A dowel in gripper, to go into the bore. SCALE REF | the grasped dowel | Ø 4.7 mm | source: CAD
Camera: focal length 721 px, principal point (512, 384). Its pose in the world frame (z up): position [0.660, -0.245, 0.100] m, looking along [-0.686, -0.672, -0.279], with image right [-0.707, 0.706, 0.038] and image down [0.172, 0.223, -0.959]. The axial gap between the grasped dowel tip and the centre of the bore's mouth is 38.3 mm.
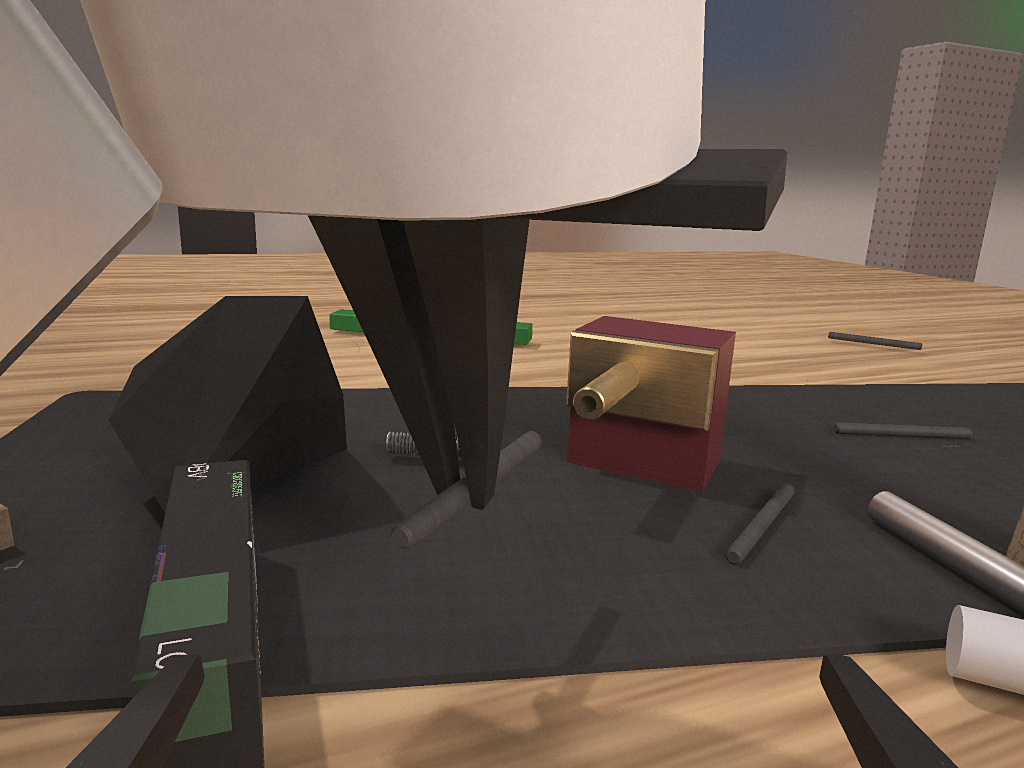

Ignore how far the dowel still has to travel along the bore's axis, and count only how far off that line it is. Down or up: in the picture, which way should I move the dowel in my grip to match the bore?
down

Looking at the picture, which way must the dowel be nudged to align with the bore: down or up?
Down

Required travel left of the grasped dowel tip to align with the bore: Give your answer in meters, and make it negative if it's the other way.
0.0000

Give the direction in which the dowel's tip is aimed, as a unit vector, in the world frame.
[-0.94, -0.33, 0.00]

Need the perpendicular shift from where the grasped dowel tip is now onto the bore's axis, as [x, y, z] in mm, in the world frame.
[0.0, 0.0, -1.6]

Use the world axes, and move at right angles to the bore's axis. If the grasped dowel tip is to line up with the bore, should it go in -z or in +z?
-z

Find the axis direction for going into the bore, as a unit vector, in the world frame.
[-0.94, -0.33, 0.00]

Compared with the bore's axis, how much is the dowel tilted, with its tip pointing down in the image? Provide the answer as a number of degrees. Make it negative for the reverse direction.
0

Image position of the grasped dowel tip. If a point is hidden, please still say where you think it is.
(533, 439)

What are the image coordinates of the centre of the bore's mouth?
(588, 404)

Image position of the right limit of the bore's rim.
(596, 405)

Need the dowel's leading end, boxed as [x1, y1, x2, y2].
[527, 432, 540, 446]

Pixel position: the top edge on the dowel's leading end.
(533, 433)

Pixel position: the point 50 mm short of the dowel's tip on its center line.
(419, 523)

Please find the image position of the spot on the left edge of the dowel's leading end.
(527, 438)

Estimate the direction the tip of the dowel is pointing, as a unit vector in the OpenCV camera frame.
[0.44, -0.24, 0.87]

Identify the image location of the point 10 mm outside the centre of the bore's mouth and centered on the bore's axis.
(575, 413)

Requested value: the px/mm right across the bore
3.3

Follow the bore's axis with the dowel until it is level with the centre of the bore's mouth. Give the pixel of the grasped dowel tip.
(588, 399)

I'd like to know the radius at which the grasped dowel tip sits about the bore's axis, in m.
0.0016 m
